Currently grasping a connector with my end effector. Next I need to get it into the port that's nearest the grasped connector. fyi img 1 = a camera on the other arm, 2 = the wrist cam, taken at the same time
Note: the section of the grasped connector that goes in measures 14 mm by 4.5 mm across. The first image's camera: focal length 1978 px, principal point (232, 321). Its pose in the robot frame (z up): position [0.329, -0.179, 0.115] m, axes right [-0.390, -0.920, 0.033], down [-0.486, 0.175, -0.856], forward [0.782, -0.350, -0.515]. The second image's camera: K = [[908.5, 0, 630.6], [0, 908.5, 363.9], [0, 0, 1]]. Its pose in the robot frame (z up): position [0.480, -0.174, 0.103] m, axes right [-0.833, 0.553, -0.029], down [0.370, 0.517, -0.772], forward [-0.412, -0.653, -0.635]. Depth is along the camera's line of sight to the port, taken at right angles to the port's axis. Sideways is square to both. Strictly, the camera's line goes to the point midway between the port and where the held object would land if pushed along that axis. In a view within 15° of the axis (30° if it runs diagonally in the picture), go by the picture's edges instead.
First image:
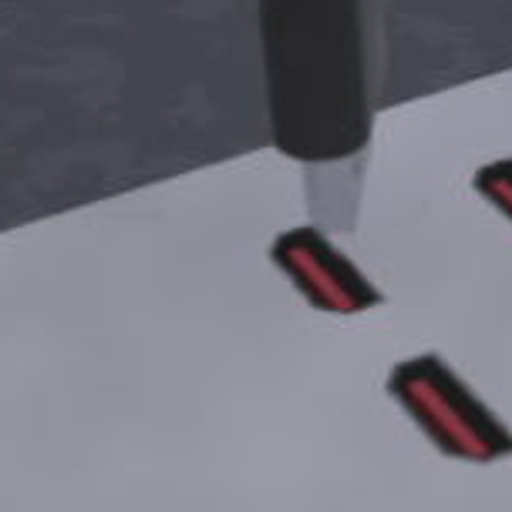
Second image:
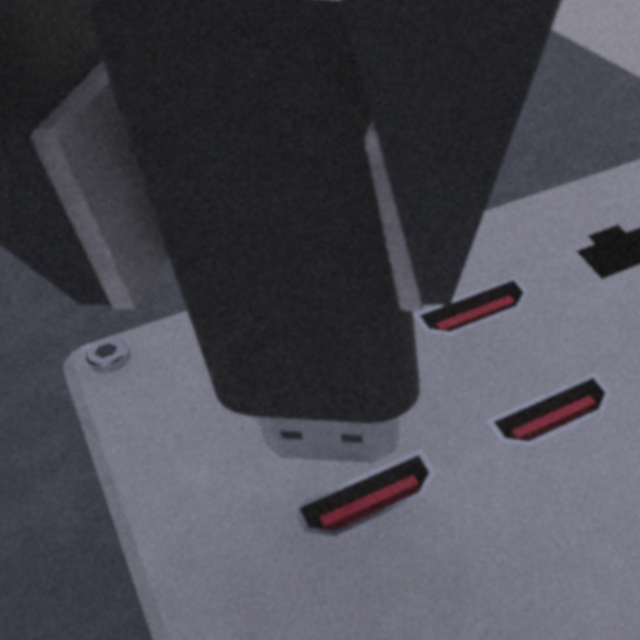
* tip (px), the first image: (339, 188)
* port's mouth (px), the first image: (319, 270)
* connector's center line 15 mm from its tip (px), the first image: (325, 43)
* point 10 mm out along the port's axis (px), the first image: (308, 177)
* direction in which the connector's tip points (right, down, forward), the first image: [0.11, 0.79, 0.60]
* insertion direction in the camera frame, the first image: [0.12, 0.81, 0.57]
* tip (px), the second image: (332, 445)
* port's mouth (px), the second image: (369, 496)
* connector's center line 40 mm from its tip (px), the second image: (263, 125)
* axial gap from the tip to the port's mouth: 7 mm
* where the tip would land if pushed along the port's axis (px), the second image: (342, 480)
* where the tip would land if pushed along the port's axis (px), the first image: (346, 250)
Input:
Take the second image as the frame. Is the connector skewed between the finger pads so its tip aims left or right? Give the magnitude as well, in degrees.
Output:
left, 5°
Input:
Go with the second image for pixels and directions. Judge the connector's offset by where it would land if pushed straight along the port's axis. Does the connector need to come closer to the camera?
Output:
Yes.
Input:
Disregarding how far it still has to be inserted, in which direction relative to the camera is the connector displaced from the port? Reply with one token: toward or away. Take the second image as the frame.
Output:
away
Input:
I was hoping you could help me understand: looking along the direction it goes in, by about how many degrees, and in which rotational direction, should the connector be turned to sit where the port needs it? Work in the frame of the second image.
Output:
33° counterclockwise
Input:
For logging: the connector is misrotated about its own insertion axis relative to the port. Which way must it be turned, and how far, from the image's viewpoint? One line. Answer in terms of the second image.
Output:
counterclockwise 33 degrees
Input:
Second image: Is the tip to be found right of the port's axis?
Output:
no
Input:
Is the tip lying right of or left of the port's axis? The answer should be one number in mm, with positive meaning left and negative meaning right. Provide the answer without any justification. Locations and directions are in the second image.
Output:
2
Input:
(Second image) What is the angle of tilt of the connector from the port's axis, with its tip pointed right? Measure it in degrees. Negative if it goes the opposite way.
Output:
-2
